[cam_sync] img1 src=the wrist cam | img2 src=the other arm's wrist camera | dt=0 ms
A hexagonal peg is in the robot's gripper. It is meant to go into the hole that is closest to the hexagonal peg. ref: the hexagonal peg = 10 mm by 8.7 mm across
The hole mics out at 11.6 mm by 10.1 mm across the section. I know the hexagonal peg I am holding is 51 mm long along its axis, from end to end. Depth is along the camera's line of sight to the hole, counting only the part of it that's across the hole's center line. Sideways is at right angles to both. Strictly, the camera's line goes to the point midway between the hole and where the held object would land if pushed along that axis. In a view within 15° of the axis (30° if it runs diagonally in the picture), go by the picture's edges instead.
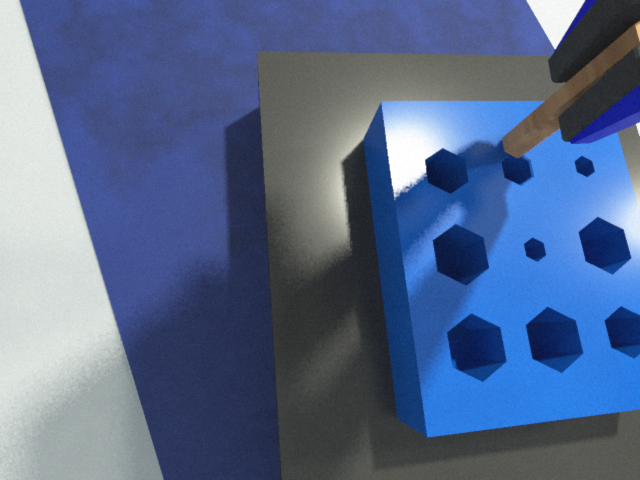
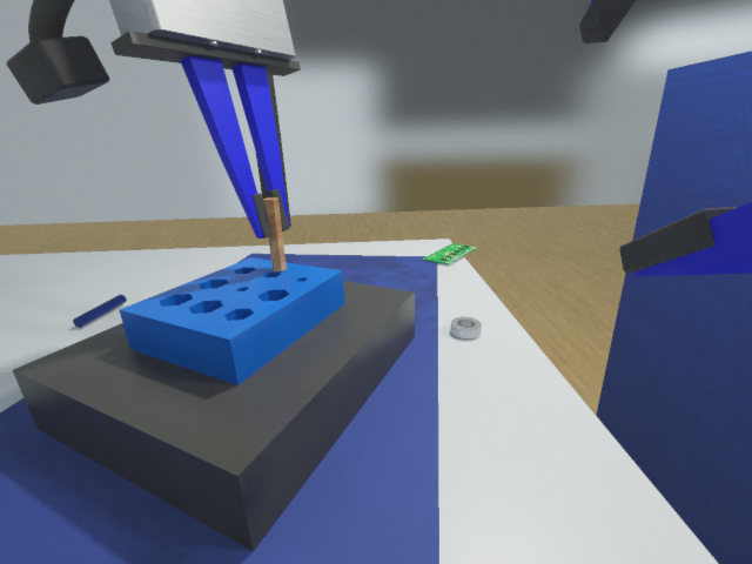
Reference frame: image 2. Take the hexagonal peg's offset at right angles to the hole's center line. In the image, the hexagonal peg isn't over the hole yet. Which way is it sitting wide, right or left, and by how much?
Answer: Right, 5.5 mm
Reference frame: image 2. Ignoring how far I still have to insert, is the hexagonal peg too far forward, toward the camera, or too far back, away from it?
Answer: It's too far back.
